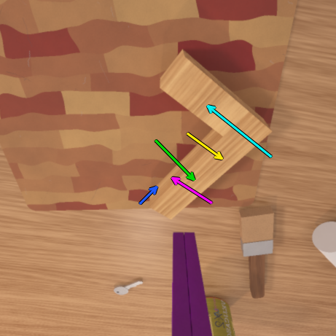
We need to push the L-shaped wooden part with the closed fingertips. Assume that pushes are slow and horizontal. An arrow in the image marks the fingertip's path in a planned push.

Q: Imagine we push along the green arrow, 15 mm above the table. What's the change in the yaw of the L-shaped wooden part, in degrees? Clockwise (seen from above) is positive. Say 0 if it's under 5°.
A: -18
